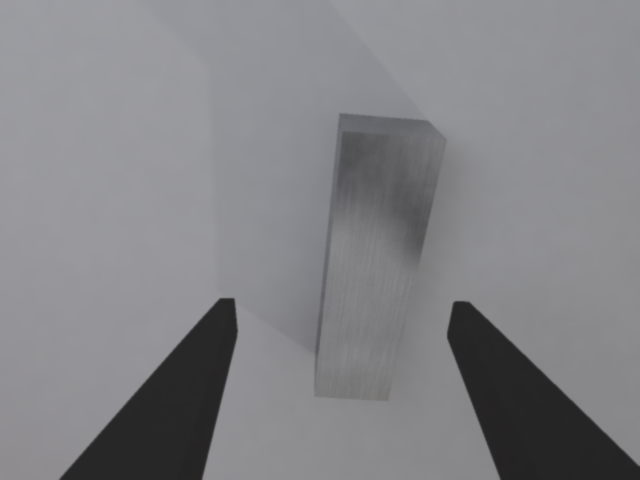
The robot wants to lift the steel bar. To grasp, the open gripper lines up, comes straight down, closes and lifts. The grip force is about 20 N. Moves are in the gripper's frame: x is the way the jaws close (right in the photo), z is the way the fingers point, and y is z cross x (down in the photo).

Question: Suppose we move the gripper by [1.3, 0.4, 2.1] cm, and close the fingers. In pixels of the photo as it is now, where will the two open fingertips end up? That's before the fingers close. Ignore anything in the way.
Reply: [278, 291] and [466, 294]

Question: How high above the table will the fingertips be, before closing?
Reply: 3.0 cm

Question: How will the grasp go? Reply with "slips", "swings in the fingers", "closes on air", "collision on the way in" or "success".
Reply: closes on air

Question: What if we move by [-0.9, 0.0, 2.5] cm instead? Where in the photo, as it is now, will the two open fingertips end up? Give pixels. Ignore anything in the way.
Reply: [224, 276] and [410, 278]

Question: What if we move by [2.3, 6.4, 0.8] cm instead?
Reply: [302, 419] and [473, 421]

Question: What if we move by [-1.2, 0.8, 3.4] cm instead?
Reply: [224, 280] and [399, 282]

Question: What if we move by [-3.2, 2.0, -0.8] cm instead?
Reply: [147, 372] and [358, 375]

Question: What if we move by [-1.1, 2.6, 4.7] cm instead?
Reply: [234, 296] and [392, 299]

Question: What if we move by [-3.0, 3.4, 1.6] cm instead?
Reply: [177, 354] and [355, 356]

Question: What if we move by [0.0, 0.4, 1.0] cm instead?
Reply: [242, 306] and [442, 309]

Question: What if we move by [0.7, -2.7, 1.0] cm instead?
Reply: [256, 235] and [475, 239]
